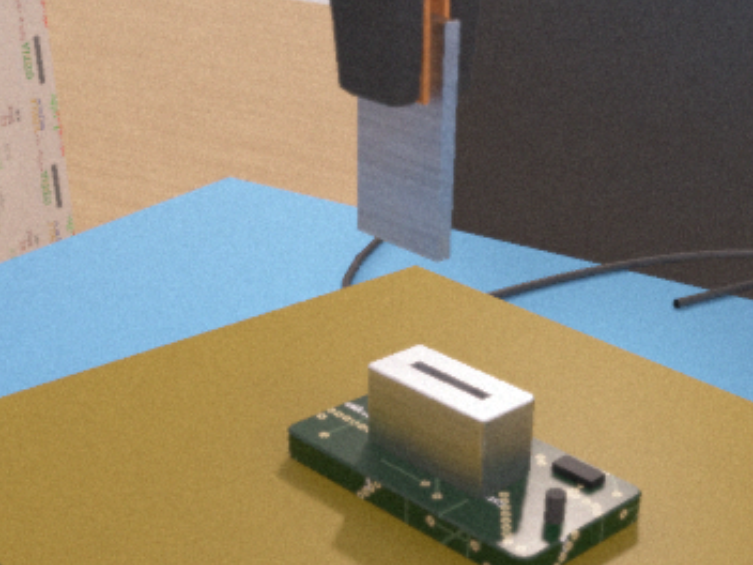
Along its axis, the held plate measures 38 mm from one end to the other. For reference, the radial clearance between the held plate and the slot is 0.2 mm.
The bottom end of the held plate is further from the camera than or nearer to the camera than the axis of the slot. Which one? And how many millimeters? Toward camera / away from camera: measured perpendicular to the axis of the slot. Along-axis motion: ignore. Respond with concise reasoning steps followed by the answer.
Bottom at (402,244), slot at (450,380)
Gap along the axis ≈ 27.1 mm
Pushed straight in, it lands at (401,387)
Its miss has a component of 8.7 px nearer to the camera
Scale that way ≈ 2.42 px/mm
Offset = 8.7 / 2.42 = 3.6 mm
So: 3.6 mm nearer
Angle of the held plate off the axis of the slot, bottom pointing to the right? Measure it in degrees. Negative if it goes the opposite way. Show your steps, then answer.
Bottom at (402,244)
20 mm back along its center line: (405,126)
If it were straight, that would be at (403,126)
The difference has a component of 1.4 px to the right
At about 6.2 px/mm, that's 1.4 / 6.2 = 0.2 mm
Its upper end leans asin(0.2 / 20) = 1° that way, so its bottom points to the left
So: -1
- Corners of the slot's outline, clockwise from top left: (406,365), (419,360), (495,395), (482,401)
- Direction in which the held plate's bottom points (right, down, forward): [-0.07, 0.85, 0.53]
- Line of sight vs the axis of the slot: 64 degrees
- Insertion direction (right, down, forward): [-0.06, 0.85, 0.52]
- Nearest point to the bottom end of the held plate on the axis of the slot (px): (454,239)
